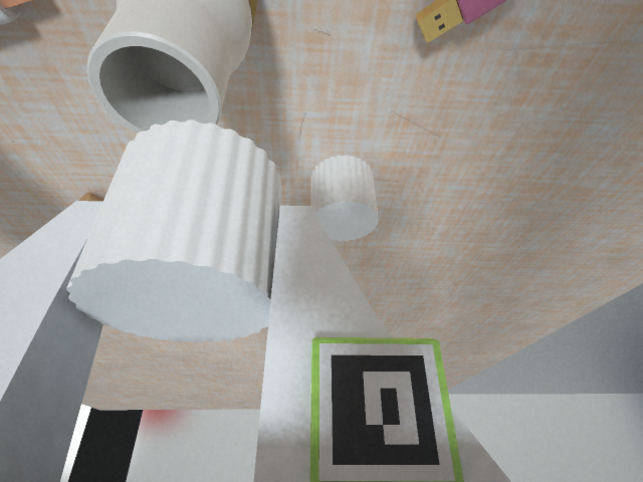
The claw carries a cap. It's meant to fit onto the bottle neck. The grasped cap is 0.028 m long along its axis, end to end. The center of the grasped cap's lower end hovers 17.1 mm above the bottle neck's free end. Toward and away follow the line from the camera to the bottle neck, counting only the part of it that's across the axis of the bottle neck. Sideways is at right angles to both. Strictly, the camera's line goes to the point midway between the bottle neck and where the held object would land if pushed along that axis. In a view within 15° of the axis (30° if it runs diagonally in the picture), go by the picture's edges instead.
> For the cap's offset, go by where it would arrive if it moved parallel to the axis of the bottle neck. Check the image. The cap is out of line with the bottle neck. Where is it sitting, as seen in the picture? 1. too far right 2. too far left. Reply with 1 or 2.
1

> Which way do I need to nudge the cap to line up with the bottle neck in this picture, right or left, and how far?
Left, 13.8 mm

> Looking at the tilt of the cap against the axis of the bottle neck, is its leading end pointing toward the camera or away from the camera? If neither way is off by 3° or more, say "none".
none

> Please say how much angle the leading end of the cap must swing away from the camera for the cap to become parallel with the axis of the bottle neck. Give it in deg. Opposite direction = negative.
-2
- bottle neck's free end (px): (157, 97)
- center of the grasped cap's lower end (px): (206, 184)
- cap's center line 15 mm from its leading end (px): (193, 243)
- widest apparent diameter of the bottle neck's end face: 140 px
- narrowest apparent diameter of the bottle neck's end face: 92 px
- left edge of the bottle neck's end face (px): (89, 69)
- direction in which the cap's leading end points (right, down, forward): [-0.03, -0.82, 0.57]
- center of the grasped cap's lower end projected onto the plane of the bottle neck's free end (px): (218, 129)
